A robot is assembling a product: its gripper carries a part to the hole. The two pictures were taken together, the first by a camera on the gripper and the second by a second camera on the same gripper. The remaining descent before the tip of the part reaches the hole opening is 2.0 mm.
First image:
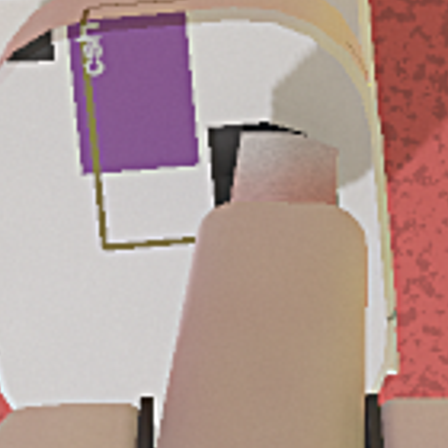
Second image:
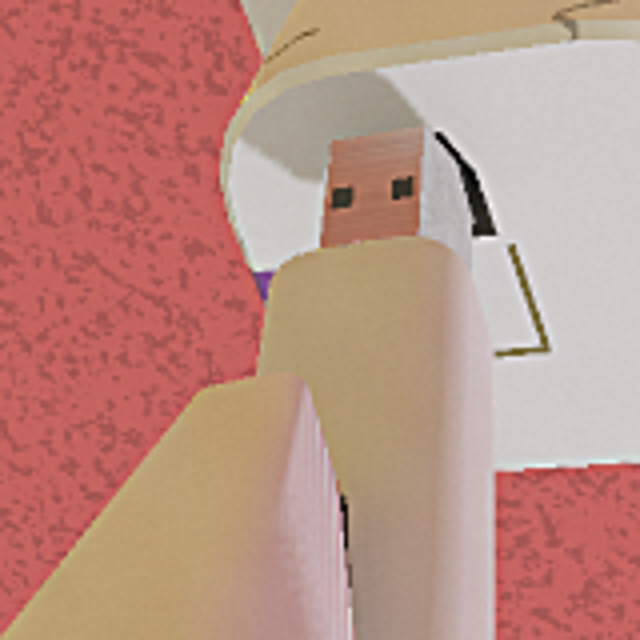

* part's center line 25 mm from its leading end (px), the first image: [270, 387]
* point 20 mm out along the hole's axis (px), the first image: [263, 281]
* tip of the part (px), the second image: [393, 179]
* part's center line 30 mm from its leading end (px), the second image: [363, 585]
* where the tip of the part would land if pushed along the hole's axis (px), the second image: [400, 160]
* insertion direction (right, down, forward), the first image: [0.00, -0.11, 0.99]
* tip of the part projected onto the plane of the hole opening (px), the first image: [290, 170]
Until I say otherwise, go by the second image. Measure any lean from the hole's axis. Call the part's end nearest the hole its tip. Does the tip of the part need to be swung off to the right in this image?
Yes.
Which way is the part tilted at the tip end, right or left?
Left
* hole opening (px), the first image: [261, 175]
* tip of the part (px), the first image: [290, 179]
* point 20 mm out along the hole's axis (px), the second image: [328, 418]
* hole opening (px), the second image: [414, 190]
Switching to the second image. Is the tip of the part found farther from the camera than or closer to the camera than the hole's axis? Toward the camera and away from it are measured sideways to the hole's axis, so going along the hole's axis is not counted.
closer
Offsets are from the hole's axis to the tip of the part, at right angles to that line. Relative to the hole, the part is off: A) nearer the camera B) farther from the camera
A
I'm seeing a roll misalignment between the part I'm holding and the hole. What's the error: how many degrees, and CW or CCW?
4.4° CW
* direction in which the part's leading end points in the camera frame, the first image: [0.07, -0.29, 0.95]
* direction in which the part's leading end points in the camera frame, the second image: [0.08, -0.48, 0.88]
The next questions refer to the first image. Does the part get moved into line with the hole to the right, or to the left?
left
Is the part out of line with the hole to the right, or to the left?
right
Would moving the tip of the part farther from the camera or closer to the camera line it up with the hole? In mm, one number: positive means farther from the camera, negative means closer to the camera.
0.3
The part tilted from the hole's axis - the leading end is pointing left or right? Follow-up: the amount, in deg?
right, 4.8°
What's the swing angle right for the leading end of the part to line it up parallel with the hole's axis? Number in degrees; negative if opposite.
-4.8
